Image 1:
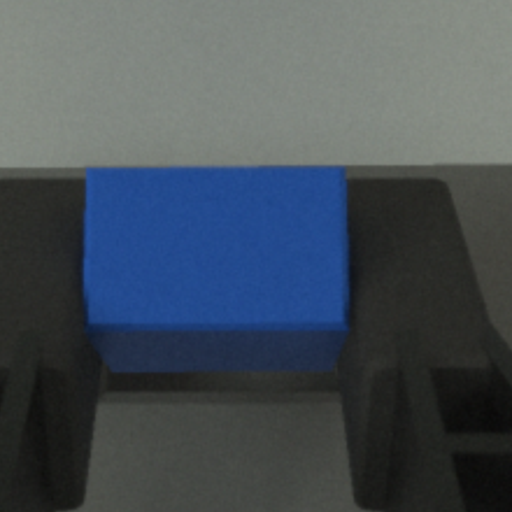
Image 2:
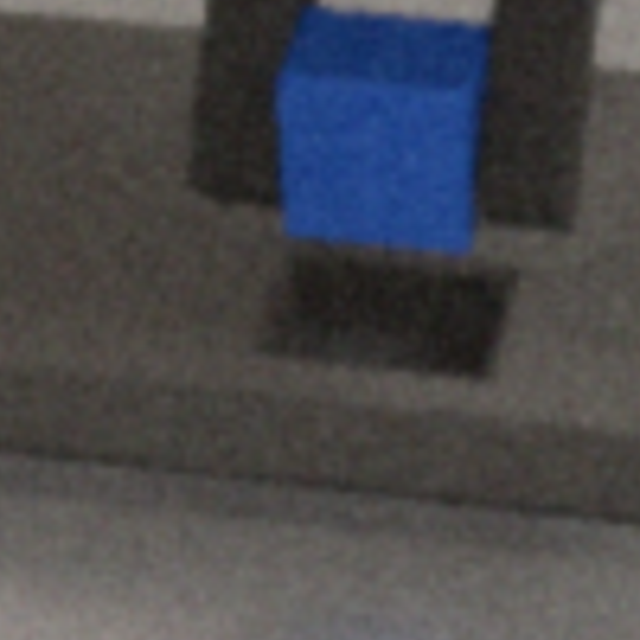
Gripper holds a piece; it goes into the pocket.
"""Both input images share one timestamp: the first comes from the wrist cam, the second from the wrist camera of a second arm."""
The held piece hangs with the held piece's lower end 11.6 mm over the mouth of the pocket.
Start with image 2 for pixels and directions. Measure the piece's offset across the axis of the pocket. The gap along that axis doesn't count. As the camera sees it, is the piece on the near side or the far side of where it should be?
the far side
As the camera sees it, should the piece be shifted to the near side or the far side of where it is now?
the near side
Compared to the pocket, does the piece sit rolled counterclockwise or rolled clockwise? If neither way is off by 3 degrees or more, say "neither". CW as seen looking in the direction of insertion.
neither
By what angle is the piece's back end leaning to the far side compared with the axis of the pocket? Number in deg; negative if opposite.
0
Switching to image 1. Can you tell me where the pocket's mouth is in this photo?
[224, 308]
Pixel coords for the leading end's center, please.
[221, 303]
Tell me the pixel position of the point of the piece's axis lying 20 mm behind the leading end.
[215, 247]
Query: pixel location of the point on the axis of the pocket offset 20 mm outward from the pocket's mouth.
[219, 258]
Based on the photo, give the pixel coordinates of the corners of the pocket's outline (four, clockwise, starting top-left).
[108, 228], [340, 227], [343, 390], [105, 390]
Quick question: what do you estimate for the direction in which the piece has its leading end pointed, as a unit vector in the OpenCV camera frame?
[0.02, 0.21, 0.98]
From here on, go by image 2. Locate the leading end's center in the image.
[388, 209]
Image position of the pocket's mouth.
[387, 308]
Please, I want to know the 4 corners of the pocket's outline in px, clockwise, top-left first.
[295, 247], [507, 270], [483, 372], [263, 348]
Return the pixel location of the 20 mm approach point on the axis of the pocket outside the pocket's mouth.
[384, 156]
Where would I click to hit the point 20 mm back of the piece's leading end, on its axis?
[385, 50]
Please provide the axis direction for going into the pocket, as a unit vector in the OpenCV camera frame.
[-0.02, 0.66, 0.76]
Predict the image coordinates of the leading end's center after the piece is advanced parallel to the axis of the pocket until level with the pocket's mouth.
[390, 296]
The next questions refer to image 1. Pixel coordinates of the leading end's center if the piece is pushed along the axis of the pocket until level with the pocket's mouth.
[224, 328]
